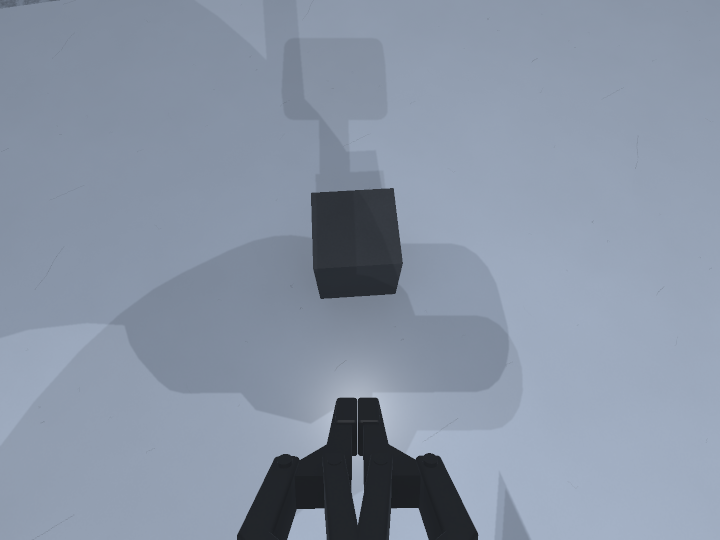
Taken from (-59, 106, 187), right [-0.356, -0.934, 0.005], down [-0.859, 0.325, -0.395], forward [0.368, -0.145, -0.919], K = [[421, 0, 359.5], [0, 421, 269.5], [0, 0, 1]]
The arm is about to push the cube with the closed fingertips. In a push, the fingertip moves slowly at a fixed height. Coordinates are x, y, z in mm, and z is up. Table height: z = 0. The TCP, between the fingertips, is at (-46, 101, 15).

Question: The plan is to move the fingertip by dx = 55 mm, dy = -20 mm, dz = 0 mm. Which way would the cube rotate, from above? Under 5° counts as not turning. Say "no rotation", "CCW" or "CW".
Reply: no rotation

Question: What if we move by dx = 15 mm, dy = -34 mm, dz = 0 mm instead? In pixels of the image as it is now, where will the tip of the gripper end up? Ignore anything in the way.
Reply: (421, 347)
